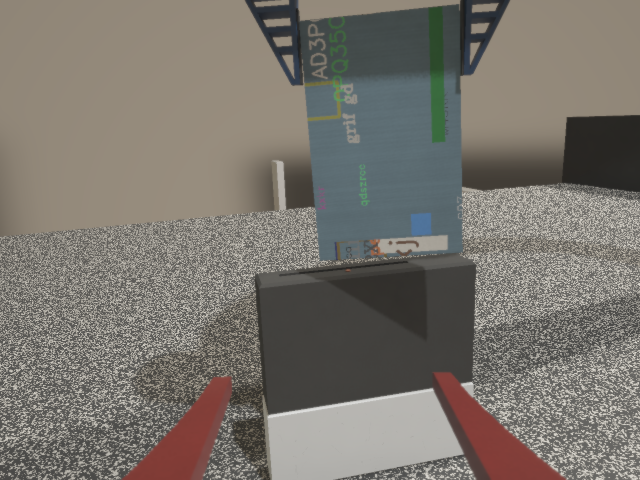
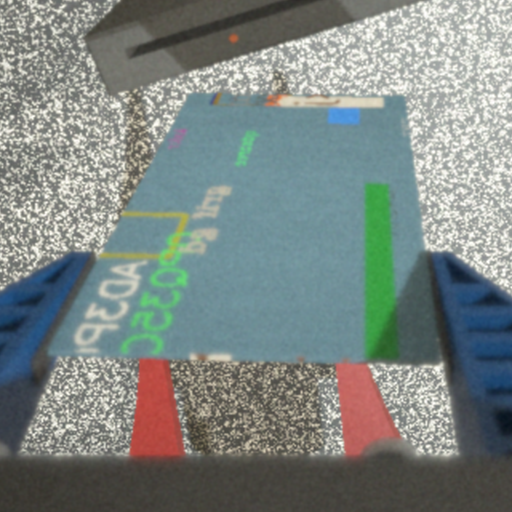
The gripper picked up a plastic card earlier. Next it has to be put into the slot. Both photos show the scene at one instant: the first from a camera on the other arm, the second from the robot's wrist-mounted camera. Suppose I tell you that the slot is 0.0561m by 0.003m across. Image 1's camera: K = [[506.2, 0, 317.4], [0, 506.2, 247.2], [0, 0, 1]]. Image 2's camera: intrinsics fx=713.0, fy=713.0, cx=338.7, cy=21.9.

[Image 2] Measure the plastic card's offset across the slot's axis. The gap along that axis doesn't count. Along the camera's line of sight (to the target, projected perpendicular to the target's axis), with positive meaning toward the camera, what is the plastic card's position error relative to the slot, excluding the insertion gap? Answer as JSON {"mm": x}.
{"mm": -10.8}
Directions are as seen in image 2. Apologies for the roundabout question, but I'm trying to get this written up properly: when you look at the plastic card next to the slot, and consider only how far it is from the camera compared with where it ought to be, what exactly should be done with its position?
Move it closer to the camera
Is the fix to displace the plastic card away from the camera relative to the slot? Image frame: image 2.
No
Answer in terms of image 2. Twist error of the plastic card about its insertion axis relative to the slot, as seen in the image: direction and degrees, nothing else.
clockwise 18°
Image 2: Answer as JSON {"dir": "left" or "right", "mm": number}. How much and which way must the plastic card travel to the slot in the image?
{"dir": "left", "mm": 21.5}
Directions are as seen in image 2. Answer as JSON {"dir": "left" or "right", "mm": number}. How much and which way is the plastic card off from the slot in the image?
{"dir": "right", "mm": 21.5}
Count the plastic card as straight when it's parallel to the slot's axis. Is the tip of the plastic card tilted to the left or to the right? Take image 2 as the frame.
The tip is tilted to the right.
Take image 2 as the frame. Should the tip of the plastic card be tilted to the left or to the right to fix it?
The tip should be tilted to the left.
